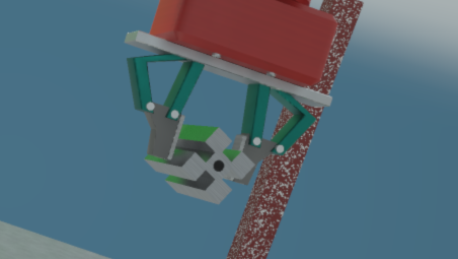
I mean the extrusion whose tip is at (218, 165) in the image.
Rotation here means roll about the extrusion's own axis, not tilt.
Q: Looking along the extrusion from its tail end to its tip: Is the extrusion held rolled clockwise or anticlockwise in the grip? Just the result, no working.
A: Anticlockwise
